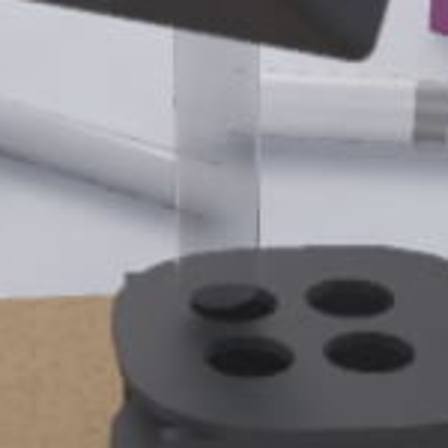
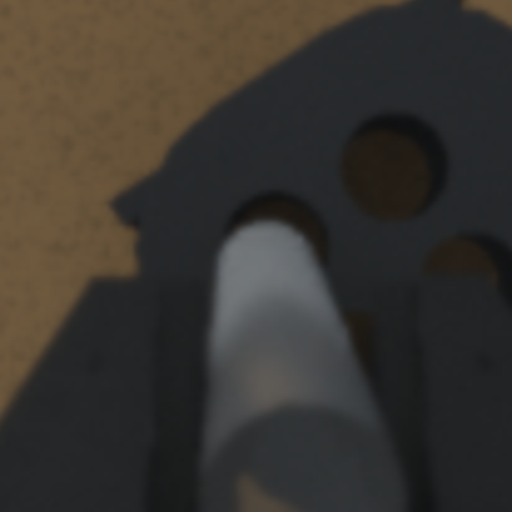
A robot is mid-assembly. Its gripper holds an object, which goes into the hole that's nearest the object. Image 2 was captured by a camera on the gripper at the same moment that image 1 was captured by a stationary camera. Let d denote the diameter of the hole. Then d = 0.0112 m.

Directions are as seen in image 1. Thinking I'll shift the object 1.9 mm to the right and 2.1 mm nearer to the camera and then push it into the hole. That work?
No. That move goes the wrong way. Swing the object's top 9.1° further from the camera, pivoting on its bottom. Shift the object 1.9 mm to the right and 2.1 mm further from the camera. Then guide it straight in.
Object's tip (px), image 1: (218, 286)
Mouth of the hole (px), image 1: (233, 302)
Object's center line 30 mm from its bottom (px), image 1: (216, 86)
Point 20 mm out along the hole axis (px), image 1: (237, 160)
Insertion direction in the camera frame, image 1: [0.06, 0.89, 0.46]
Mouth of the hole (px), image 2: (275, 246)
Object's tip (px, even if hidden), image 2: (267, 272)
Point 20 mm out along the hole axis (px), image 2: (273, 241)
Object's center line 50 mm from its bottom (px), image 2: (285, 392)
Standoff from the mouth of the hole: 3.3 mm
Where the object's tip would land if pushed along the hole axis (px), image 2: (267, 272)
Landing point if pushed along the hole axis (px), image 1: (217, 309)
